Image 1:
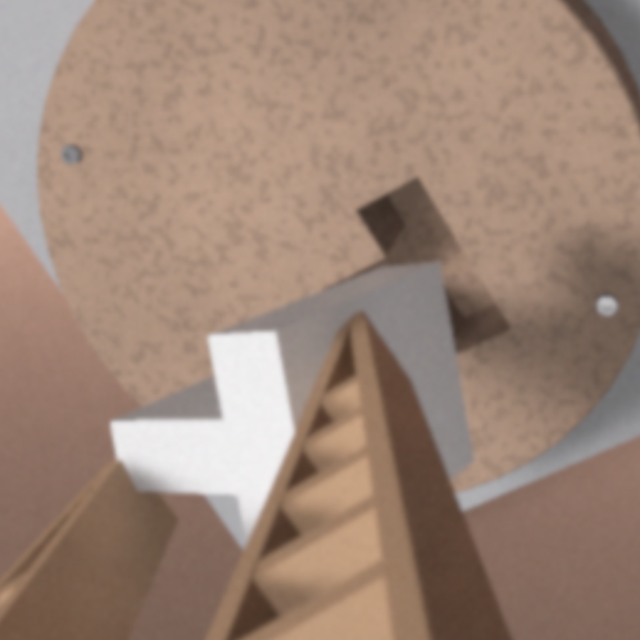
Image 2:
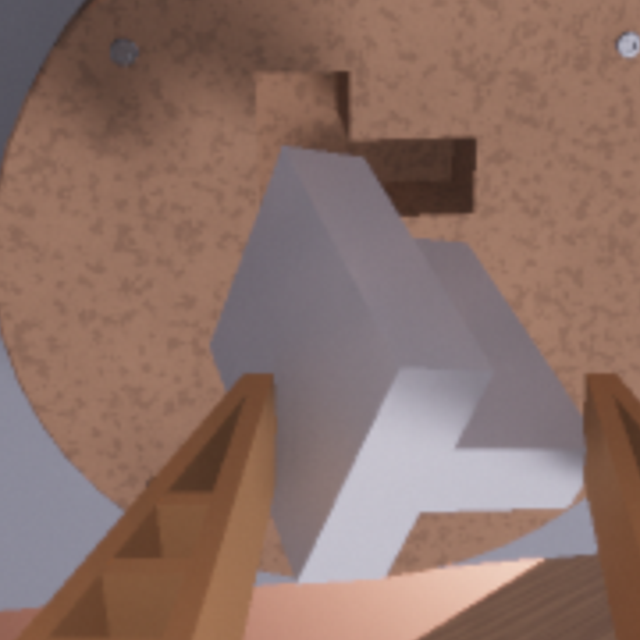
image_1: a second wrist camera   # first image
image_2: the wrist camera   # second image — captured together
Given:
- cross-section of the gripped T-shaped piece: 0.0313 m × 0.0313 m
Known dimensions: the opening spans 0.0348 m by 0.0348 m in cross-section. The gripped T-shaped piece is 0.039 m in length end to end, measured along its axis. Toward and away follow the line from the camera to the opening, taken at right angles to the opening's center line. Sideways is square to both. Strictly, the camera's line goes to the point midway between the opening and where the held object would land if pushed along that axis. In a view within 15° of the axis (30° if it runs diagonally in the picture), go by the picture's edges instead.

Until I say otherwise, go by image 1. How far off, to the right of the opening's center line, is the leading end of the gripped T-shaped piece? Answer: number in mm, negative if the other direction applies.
3.7
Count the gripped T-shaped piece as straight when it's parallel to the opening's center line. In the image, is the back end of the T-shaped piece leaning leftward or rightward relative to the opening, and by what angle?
Leftward, 20.7°
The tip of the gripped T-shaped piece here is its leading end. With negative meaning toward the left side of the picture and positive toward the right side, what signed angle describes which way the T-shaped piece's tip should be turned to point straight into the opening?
-20.7°
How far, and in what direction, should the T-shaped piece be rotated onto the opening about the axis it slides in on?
16.9 degrees counterclockwise
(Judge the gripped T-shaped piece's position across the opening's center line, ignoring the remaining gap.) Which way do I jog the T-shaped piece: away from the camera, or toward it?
away
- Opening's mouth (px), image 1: [389, 291]
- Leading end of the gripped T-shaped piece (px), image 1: [373, 364]
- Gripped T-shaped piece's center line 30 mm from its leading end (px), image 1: [250, 431]
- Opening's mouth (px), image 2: [368, 179]
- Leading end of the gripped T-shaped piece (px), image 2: [354, 261]
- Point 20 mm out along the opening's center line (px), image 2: [388, 222]
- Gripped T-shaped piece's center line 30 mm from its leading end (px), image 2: [440, 420]
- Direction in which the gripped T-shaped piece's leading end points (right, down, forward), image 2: [-0.37, -0.62, 0.69]
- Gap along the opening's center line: 34.7 mm
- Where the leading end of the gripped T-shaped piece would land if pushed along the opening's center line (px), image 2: [326, 179]
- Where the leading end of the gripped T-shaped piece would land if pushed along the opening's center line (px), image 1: [419, 278]
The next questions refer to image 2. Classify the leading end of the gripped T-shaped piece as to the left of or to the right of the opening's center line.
Left
